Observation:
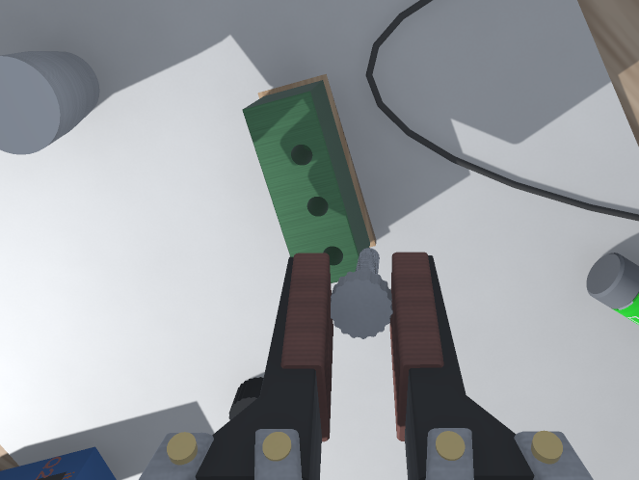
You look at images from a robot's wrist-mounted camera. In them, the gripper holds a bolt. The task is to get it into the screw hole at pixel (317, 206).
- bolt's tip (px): (369, 257)
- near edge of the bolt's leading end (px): (372, 248)
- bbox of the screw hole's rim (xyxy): [307, 196, 328, 216]
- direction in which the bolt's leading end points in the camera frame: [0.10, -0.19, 0.98]
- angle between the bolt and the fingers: 25 deg
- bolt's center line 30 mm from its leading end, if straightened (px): (361, 311)
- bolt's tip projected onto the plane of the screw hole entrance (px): (374, 221)
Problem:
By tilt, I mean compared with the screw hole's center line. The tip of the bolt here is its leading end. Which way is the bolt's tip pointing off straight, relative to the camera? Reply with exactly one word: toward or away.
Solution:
away
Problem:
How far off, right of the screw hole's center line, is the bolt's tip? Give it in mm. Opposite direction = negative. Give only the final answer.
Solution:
19
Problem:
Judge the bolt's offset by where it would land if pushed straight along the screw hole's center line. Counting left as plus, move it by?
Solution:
19 mm
